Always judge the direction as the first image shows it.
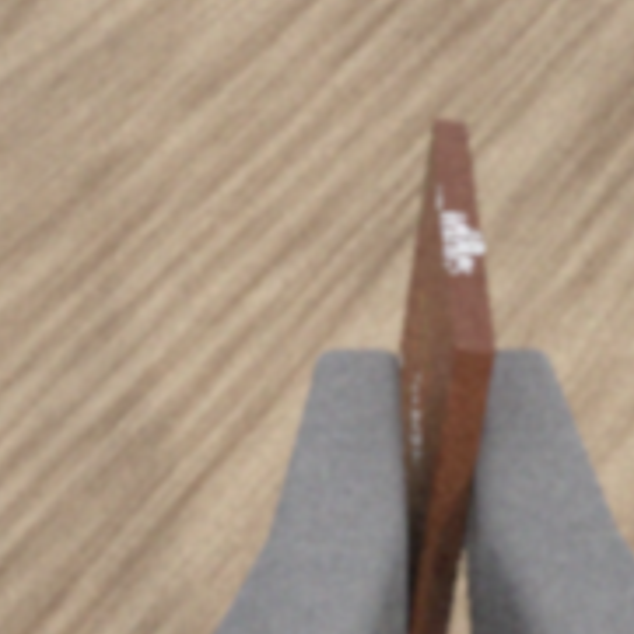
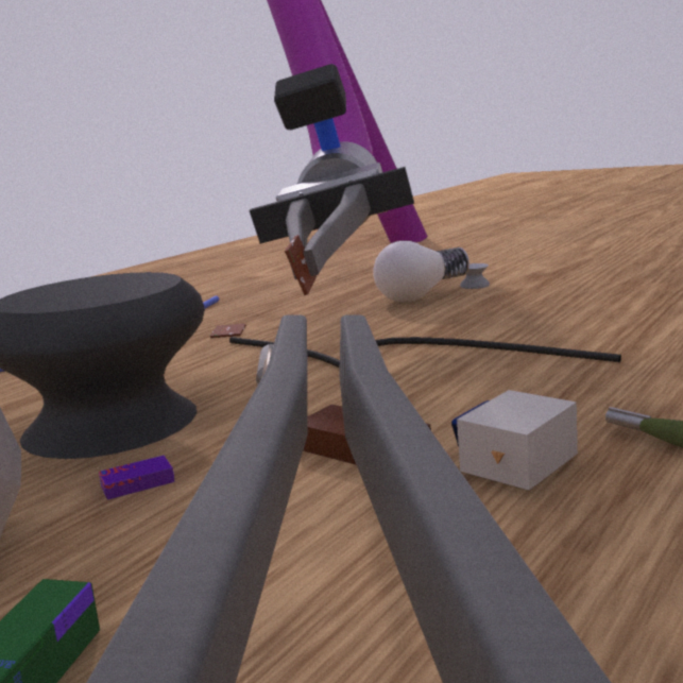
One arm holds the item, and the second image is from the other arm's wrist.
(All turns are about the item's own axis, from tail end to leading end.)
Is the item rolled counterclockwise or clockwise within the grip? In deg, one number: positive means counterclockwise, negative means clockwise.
-7
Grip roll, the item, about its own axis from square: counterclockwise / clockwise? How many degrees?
Clockwise, 7°
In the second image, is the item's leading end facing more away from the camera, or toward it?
Toward
